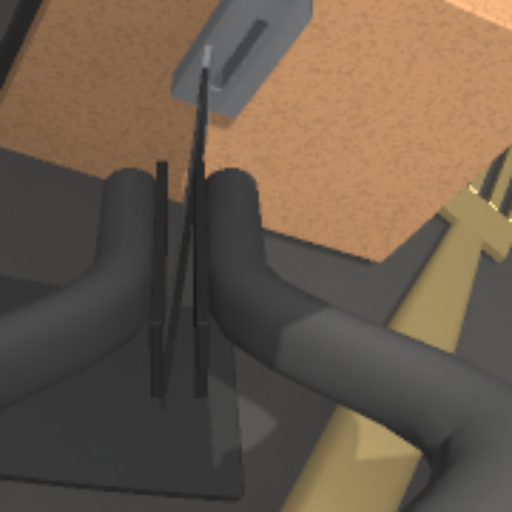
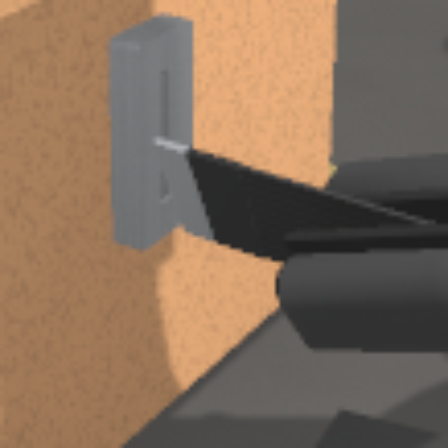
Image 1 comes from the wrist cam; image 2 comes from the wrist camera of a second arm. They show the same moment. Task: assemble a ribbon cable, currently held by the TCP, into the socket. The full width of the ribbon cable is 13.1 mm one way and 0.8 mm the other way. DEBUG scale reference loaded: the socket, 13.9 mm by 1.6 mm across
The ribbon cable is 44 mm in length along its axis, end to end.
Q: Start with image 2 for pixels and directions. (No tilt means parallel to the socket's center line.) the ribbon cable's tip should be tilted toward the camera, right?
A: yes
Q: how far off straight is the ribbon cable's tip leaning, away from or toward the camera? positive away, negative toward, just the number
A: +4°
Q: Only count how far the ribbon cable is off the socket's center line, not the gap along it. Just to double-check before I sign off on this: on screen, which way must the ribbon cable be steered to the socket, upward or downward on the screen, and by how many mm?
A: Upward, 5 mm
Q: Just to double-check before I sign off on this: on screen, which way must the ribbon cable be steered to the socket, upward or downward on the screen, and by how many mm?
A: Upward, 5 mm
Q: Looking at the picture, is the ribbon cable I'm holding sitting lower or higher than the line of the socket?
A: lower
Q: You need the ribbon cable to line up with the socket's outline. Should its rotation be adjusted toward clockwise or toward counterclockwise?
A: It should be adjusted toward clockwise.
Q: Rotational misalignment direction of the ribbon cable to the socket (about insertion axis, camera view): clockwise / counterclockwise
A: counterclockwise
